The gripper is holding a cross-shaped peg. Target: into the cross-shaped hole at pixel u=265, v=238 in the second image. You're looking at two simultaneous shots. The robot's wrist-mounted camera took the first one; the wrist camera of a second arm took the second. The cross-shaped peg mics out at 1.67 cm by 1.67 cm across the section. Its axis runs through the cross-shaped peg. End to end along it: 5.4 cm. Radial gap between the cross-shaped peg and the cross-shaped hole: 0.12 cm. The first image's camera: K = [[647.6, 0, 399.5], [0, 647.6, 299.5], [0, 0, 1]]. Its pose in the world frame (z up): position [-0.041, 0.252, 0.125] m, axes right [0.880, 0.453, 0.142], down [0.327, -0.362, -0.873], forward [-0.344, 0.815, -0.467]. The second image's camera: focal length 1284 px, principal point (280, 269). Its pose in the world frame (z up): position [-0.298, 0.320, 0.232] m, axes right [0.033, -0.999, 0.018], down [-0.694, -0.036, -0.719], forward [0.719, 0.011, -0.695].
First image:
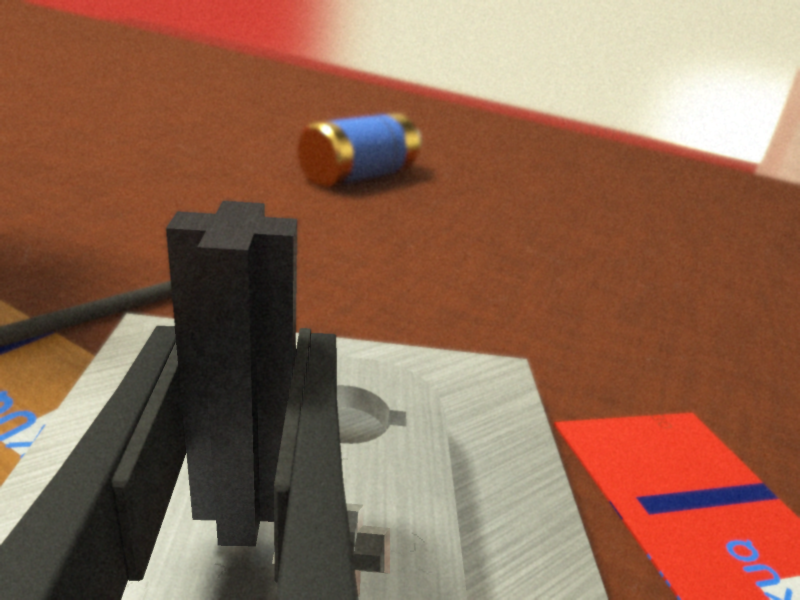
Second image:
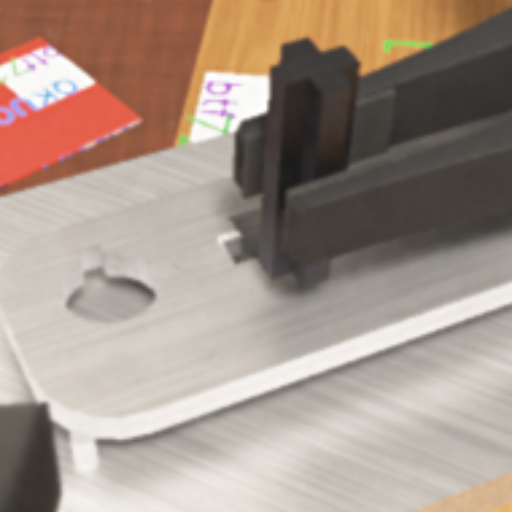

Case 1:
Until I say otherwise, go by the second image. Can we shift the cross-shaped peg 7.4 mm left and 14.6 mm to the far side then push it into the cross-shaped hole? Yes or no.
No. Swing the cross-shaped peg's upper end 3 degrees to the far side, pivoting on its lower end. Turn it 2 degrees clockwise, as seen from its upper end. Then make that move, and slide it straight in.
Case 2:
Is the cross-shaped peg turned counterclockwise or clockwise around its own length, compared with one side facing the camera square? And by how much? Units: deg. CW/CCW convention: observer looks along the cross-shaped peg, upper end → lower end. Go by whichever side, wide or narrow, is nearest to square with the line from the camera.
32 degrees counterclockwise
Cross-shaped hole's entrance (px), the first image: (333, 544)
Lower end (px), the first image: (244, 507)
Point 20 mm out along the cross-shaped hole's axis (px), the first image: (344, 462)
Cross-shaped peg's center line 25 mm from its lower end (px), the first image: (240, 393)
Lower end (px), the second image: (298, 259)
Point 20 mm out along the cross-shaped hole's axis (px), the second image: (266, 172)
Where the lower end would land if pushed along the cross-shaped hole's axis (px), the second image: (297, 283)
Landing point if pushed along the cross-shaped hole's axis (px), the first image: (243, 536)
